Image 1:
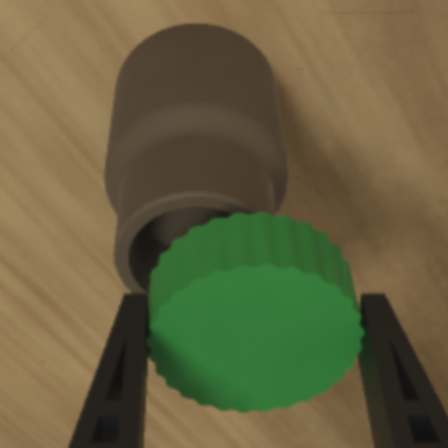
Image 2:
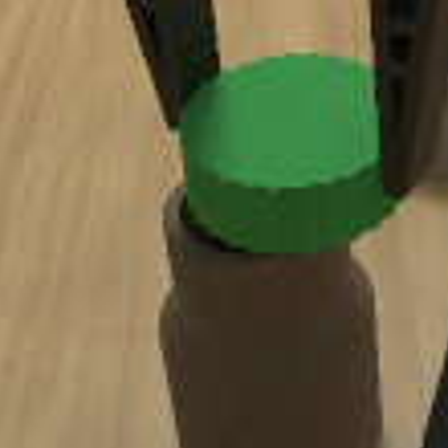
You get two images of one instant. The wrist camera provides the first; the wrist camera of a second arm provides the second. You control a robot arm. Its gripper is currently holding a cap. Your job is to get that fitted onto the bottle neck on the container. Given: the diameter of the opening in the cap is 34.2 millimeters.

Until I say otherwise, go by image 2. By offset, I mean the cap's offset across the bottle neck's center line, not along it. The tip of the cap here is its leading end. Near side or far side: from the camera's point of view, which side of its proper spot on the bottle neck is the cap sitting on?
Near side

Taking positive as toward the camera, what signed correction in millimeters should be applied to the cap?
-6 mm

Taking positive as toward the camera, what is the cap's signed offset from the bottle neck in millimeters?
+6 mm

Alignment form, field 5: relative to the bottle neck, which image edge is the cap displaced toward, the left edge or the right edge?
Right edge
